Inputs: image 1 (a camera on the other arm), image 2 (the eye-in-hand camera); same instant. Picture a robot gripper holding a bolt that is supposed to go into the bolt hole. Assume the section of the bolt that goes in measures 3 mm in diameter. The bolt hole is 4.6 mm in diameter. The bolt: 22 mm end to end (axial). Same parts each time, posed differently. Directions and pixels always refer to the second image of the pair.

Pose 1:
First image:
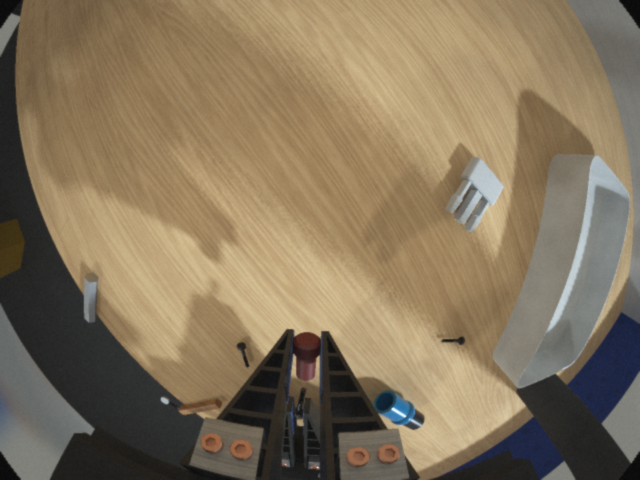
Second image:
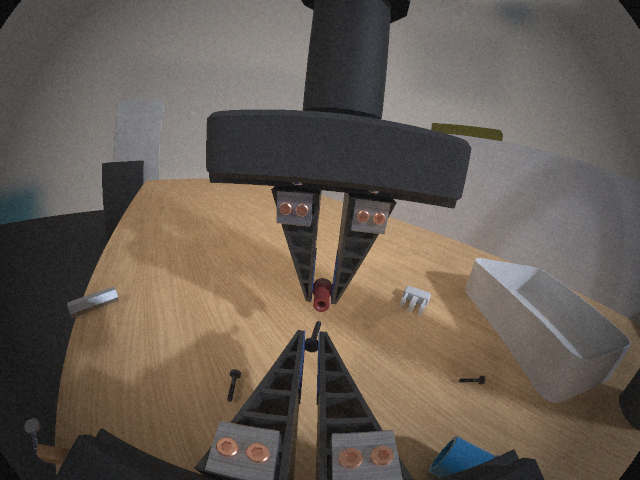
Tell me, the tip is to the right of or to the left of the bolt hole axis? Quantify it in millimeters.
left, 1 mm

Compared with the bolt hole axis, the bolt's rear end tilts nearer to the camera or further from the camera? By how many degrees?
nearer, 8°

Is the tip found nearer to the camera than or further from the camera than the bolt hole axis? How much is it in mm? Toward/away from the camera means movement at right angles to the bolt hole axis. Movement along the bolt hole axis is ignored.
further, 2 mm
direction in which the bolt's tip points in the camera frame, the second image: [0.15, -0.17, 0.97]
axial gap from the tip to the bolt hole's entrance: 15 mm

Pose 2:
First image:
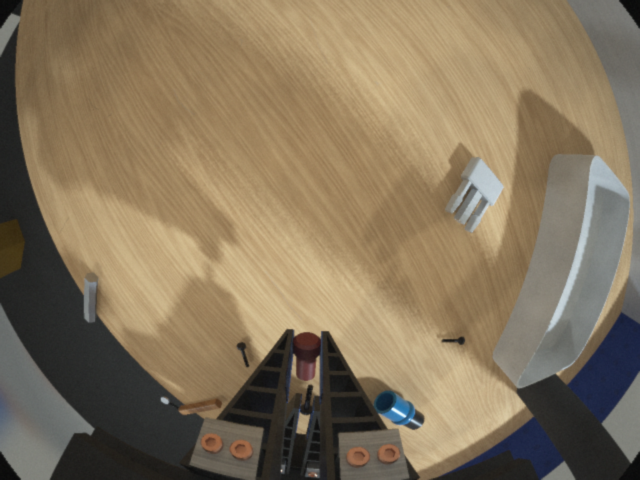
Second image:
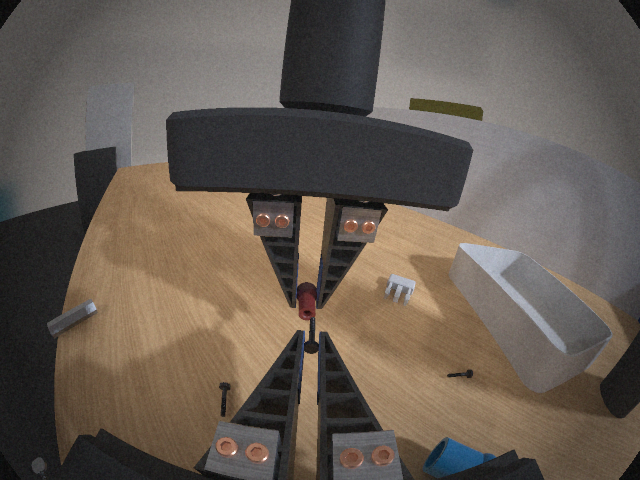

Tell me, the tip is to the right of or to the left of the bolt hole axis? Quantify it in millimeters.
right, 3 mm

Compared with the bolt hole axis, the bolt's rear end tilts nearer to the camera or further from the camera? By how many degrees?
nearer, 4°

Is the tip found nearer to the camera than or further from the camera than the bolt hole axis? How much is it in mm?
nearer, 2 mm
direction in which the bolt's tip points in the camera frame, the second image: [0.01, -0.35, 0.94]
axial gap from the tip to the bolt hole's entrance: 7 mm

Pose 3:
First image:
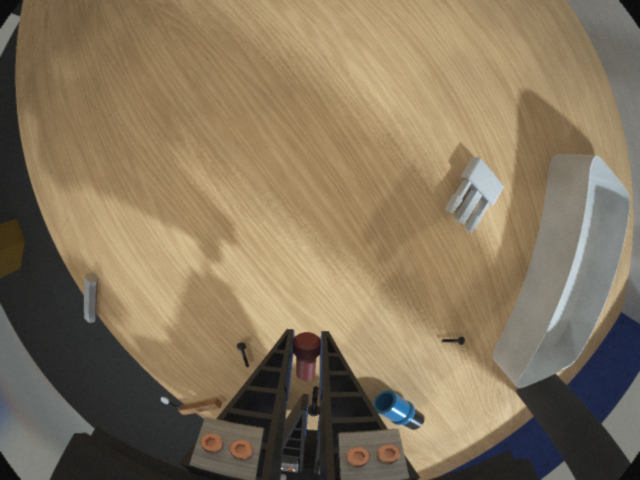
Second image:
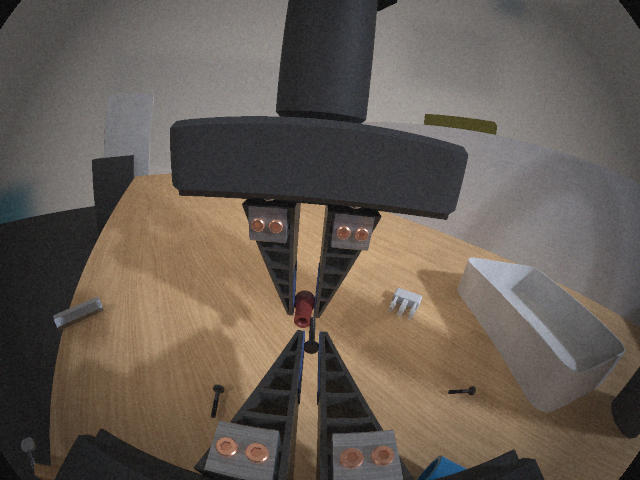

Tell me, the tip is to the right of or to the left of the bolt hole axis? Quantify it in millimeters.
right, 6 mm

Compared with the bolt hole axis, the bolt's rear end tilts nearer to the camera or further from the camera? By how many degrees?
0°

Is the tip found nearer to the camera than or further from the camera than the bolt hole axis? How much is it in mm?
nearer, 6 mm
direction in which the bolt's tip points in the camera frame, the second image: [0.01, -0.35, 0.94]
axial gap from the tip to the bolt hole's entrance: 4 mm

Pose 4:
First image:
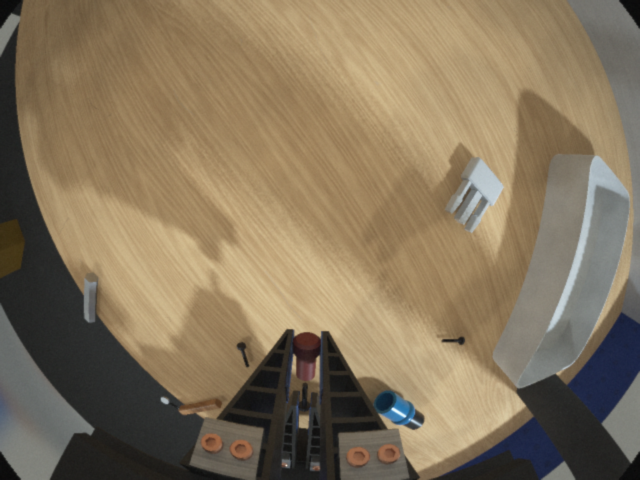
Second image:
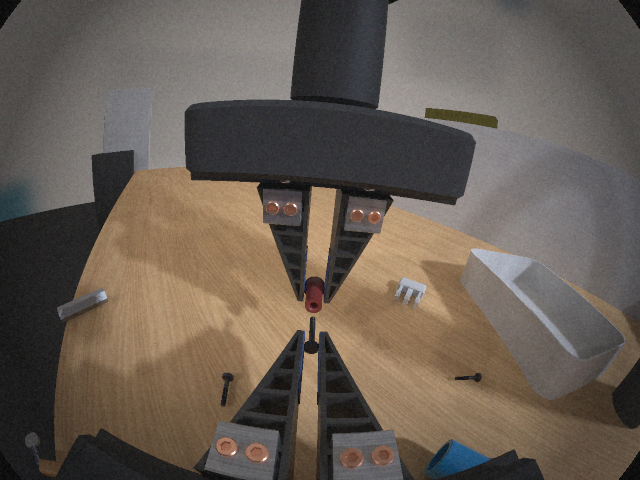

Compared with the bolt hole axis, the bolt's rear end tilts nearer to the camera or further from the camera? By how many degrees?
0°

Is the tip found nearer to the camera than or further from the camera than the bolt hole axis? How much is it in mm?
further, 1 mm
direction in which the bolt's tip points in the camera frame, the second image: [0.01, -0.38, 0.93]
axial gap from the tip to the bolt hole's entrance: 9 mm

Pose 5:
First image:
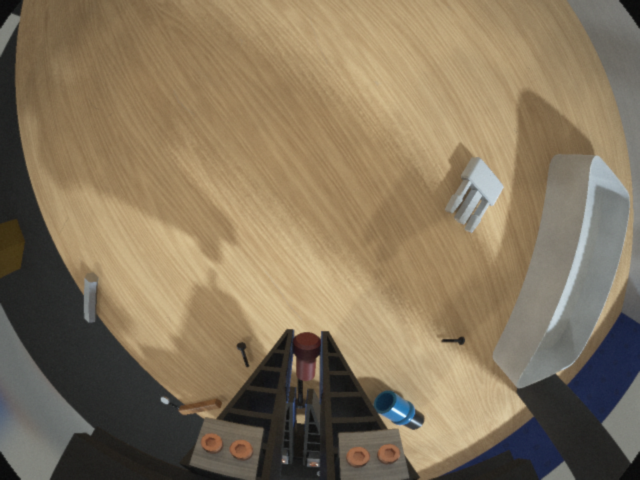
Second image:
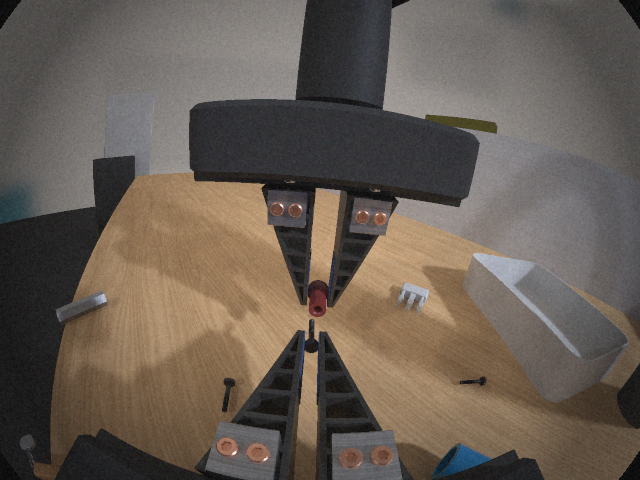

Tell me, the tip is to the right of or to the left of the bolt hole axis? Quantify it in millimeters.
left, 3 mm

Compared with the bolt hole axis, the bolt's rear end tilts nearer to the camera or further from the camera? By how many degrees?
nearer, 6°

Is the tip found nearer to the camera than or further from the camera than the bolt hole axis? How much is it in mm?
further, 3 mm
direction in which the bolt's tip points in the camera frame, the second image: [-0.02, -0.25, 0.97]
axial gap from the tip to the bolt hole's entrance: 7 mm

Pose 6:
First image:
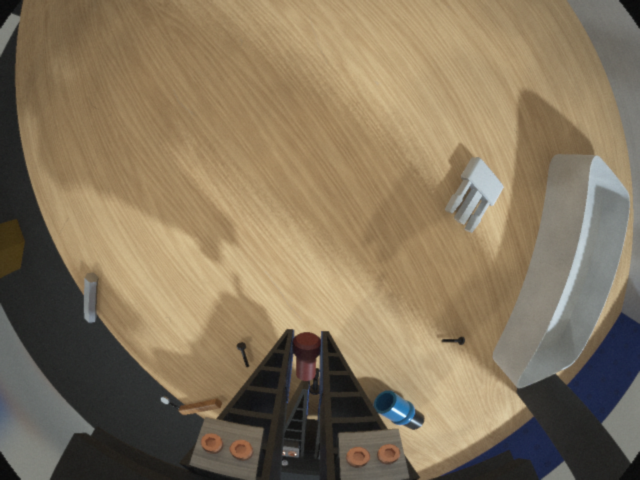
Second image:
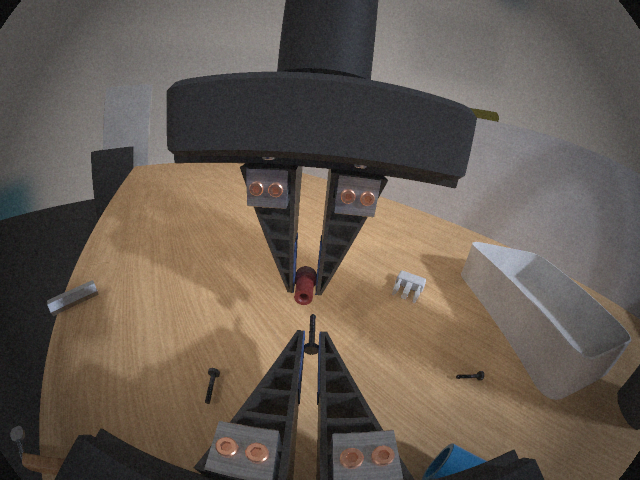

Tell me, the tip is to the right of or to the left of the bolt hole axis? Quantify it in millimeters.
right, 6 mm

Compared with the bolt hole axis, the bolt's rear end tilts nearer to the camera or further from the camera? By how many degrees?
further, 7°

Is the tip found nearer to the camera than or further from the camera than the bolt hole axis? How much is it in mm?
further, 8 mm
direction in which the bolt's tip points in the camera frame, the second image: [0.02, -0.50, 0.87]
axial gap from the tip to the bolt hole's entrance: 4 mm
